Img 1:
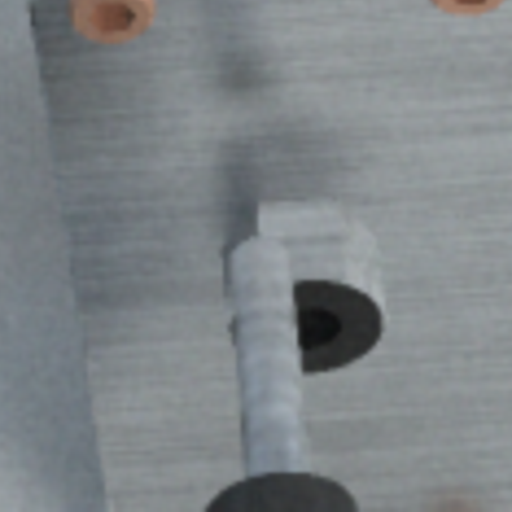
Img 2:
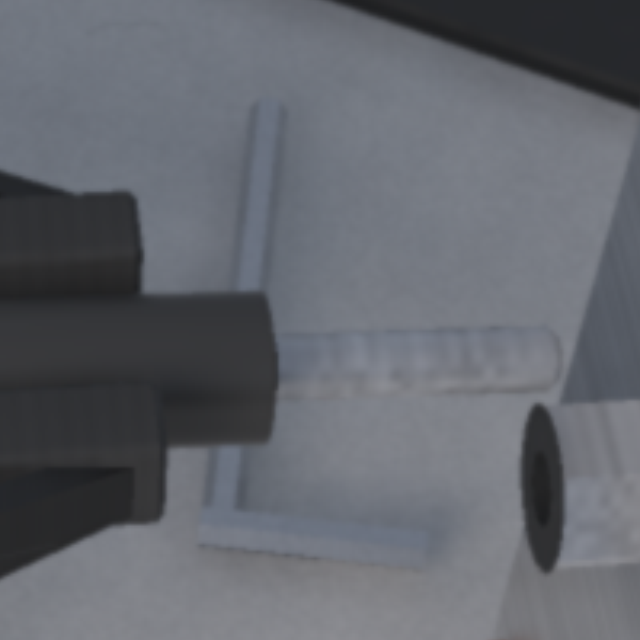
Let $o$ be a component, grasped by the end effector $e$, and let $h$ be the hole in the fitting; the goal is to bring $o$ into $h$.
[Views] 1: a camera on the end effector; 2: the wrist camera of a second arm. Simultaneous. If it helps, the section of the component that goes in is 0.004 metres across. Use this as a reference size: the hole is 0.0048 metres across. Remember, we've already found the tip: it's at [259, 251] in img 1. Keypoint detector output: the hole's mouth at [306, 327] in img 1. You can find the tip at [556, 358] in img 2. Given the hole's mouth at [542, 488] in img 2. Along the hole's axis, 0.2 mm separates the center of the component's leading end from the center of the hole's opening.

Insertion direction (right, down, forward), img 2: [0.99, -0.07, 0.09]
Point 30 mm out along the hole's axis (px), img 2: [66, 518]
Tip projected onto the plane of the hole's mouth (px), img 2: [559, 358]
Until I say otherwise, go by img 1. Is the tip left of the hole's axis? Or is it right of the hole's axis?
Left
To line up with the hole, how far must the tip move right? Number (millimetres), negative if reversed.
2.8
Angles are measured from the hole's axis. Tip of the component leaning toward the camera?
No
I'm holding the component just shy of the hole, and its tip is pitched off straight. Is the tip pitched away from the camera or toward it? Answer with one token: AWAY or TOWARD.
AWAY
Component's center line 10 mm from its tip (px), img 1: [270, 391]
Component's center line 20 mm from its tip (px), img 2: [229, 369]
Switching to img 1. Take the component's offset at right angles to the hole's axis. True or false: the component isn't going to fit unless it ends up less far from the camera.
False
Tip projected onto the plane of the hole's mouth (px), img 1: [258, 248]
